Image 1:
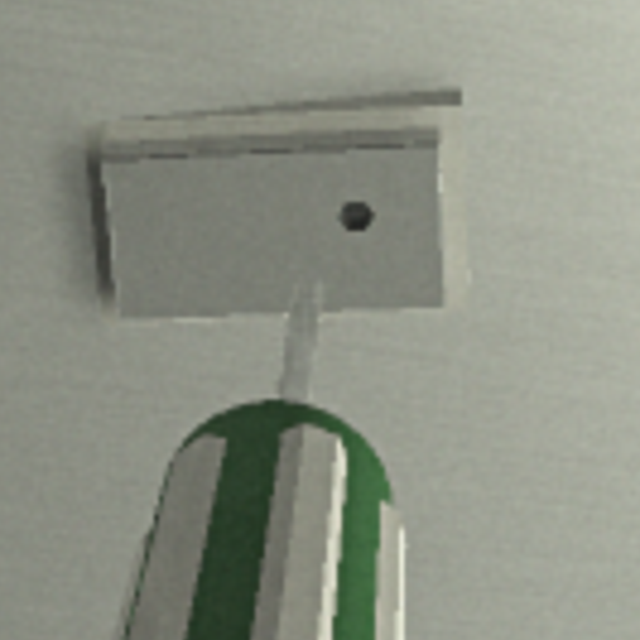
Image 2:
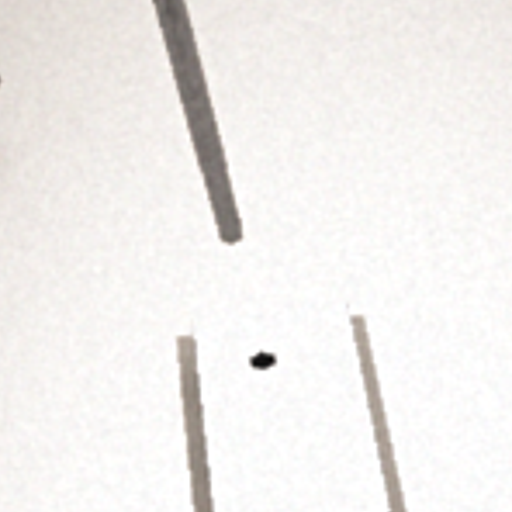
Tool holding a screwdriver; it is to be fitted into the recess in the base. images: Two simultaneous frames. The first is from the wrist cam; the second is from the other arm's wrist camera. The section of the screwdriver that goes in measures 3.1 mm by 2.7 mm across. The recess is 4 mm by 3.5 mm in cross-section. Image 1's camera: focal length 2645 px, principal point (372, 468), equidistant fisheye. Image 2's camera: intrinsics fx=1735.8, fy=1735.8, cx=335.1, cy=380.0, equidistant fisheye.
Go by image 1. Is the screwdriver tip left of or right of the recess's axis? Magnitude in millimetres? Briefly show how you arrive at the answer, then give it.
Leading end at (309, 286), recess at (355, 216)
Gap along the axis ≈ 22.6 mm
Pushed straight in, it lands at (316, 199)
Its miss has a component of 40.6 px left
Scale that way ≈ 9.41 px/mm
Offset = 40.6 / 9.41 = 4.3 mm
So: 4.3 mm left

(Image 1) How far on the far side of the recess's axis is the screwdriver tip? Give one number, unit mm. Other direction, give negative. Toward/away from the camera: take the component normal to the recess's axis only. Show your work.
Image 1: leading end at (309, 286), recess at (355, 216)
Image 2: leading end at (232, 238), recess at (262, 360)
Let g be the gap along the axis, d the offset away from image 1's camera, and s the offset to the right in image 1
s ≈ -4.3 mm
In image 1 it looks 7.0 mm out along the axis: 0.38 g + 0.92 d + 0.02 s = 7.0
In image 2 it looks 13.5 mm out along the axis: 0.73 g - 0.05 d + 0.68 s = 13.5
Solving: g = 22.4 mm, d = -1.5 mm
So: -1.5

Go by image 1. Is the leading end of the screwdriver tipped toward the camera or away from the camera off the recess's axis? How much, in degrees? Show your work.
If it were straight, the screwdriver would be seen about 24° from end-on
It's seen about 17° from end-on
Its rear end leans 24 - 17 = 7° toward the camera, so its leading end points away from the camera
So: 7° away

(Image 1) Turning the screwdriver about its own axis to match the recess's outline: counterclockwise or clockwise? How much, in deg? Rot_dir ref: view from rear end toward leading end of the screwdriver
Hard to tell from this view: somewhere between 16° clockwise and 22° counterclockwise. A closer look or another angle would help.

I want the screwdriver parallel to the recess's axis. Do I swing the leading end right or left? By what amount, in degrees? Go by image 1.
1° left
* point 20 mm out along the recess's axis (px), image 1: (352, 293)
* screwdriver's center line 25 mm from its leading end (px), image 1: (297, 367)
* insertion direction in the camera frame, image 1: [0.01, -0.47, 0.88]
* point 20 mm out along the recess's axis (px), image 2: (250, 230)
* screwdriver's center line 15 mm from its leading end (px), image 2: (203, 129)
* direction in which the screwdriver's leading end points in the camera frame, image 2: [0.16, 0.69, 0.70]
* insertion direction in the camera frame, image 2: [0.04, 0.72, 0.70]
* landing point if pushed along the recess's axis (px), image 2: (248, 386)

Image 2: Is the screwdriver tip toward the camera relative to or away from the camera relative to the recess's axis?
toward
